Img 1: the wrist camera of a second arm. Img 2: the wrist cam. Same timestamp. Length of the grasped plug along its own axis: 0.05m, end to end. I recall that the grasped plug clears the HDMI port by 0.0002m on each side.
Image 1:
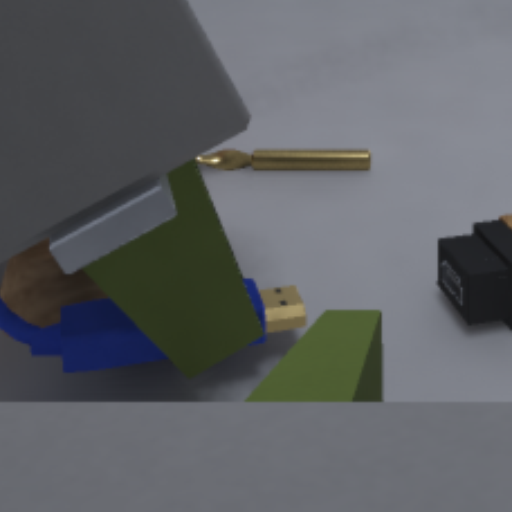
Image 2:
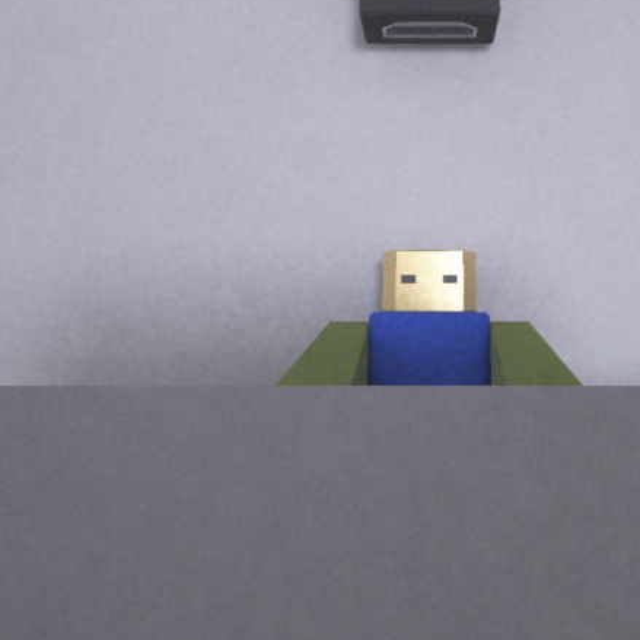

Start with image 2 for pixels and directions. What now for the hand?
It's lined up and straight, so push it straight in.
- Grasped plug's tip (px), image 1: [300, 303]
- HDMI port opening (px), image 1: [451, 280]
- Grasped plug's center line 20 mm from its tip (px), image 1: [208, 317]
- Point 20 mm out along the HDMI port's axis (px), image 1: [369, 292]
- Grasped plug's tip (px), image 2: [429, 251]
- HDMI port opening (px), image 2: [429, 29]
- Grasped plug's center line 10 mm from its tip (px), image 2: [429, 319]
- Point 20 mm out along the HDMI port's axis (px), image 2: [429, 148]
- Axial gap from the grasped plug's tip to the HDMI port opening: 36.0 mm
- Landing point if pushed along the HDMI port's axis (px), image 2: [429, 30]
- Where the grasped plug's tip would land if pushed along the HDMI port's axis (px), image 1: [451, 280]
